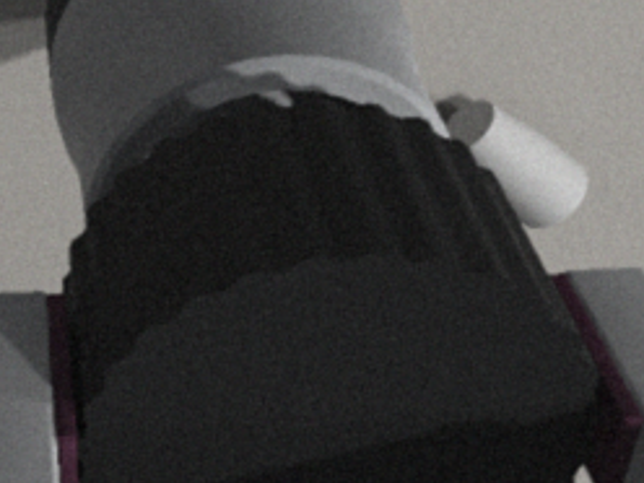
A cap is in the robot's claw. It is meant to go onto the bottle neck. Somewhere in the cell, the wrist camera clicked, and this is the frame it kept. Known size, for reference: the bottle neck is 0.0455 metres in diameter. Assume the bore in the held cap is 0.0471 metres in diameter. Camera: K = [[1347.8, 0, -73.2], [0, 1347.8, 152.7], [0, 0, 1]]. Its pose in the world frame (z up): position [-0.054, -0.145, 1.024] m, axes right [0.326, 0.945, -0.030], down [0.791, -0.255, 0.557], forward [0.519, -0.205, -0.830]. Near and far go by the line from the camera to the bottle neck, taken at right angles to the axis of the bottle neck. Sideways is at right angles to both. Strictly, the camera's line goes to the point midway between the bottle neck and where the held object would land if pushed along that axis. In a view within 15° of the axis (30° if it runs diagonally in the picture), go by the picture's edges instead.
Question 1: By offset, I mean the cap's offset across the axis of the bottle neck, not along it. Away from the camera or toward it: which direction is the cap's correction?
Toward the camera.
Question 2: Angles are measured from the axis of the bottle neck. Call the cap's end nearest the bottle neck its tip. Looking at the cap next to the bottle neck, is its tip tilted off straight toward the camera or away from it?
Its tip is tilted off toward the camera.
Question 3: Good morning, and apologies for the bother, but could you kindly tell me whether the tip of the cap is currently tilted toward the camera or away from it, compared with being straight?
Toward
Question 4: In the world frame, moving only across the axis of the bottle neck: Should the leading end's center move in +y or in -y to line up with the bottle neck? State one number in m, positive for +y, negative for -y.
0.0006
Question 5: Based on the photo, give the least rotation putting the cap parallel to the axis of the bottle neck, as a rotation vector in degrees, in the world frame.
[0, -2, 0]
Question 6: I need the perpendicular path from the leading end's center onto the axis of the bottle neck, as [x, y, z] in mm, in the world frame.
[-1.6, 0.6, 0.0]
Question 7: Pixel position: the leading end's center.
(285, 285)
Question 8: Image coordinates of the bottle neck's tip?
(271, 220)
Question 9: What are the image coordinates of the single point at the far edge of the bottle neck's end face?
(309, 346)
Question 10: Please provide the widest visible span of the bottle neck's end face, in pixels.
366
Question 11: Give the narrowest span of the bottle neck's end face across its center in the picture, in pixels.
280
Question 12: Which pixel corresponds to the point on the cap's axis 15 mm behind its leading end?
(312, 377)
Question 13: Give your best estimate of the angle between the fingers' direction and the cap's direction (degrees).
0.0
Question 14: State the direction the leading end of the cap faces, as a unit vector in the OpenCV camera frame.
[0.03, -0.58, 0.81]
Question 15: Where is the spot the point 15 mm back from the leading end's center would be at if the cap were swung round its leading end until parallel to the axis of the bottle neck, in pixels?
(312, 374)
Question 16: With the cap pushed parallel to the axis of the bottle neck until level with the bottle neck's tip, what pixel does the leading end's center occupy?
(269, 231)
